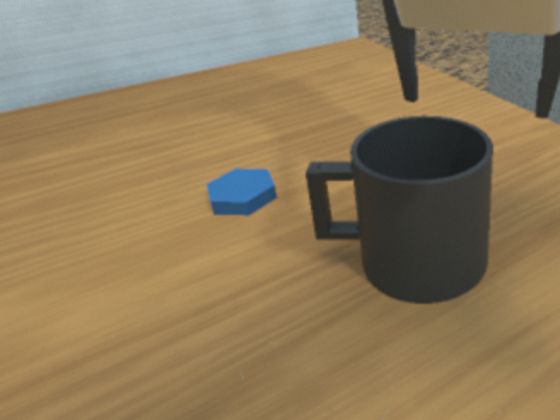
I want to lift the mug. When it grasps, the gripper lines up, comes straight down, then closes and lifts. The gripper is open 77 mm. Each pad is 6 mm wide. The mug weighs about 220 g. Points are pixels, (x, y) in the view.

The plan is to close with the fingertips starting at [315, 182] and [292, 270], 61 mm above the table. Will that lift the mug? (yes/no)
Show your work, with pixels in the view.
Way in: a finger hits the mug at [309, 167].
Answer: no
